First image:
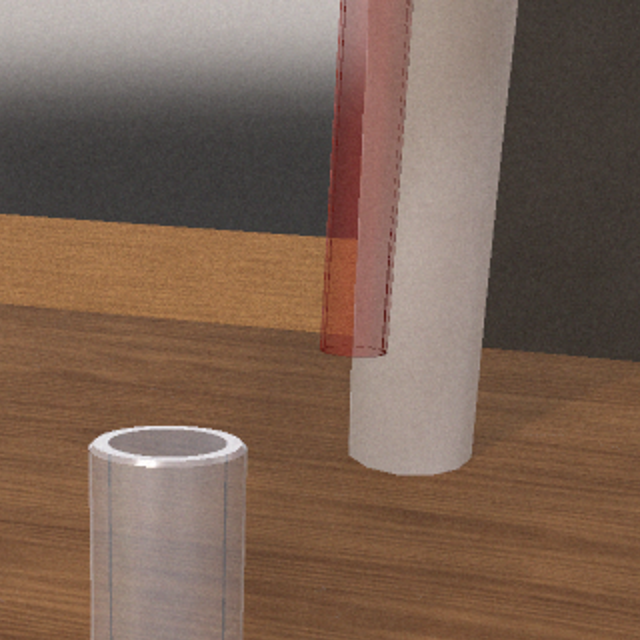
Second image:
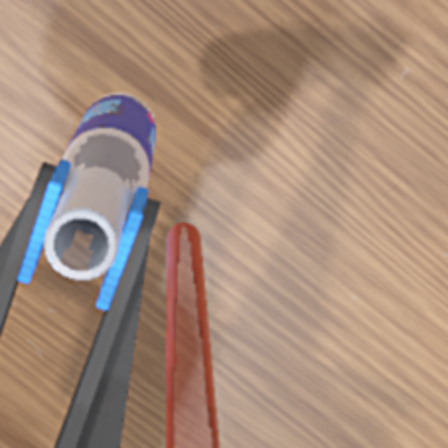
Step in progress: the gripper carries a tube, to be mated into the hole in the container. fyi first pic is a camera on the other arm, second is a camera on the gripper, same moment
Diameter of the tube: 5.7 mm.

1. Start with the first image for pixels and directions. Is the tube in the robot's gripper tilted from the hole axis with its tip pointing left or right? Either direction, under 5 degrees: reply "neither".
neither
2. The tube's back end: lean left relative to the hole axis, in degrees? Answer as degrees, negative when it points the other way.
-1
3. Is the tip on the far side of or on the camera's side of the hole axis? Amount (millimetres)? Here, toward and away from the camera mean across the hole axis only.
9.5 mm to the far side
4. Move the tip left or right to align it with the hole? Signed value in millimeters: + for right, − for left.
-15.0
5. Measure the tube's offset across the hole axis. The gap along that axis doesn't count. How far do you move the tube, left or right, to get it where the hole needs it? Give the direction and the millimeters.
15.0 mm left
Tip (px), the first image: x=353, y=351
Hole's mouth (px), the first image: x=168, y=442
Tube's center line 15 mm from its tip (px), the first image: x=365, y=167
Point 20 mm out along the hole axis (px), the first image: x=169, y=182
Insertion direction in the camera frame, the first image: [-0.01, 0.96, 0.29]
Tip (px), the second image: x=184, y=238
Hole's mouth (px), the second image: x=81, y=244
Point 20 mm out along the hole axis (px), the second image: x=70, y=277
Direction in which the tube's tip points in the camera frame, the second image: [-0.06, -0.24, 0.97]
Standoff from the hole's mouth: 6.0 mm
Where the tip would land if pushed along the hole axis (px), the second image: x=184, y=230
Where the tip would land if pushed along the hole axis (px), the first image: x=350, y=420
